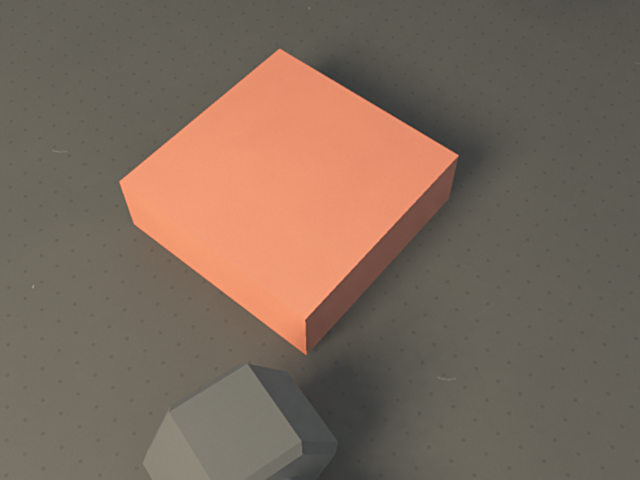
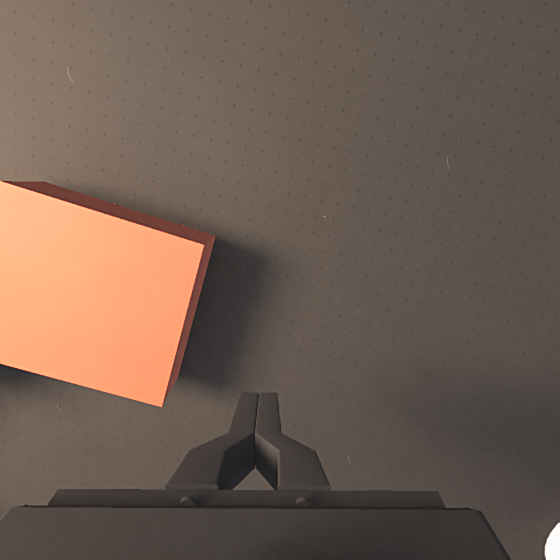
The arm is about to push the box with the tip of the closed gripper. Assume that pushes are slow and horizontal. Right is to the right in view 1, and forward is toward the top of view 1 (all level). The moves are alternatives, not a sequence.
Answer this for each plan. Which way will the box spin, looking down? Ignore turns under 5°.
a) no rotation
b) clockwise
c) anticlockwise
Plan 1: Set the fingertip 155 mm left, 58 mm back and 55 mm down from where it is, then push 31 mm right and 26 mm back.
c
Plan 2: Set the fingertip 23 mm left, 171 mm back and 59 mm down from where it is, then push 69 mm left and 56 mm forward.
b
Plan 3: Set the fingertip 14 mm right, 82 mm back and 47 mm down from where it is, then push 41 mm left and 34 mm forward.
c
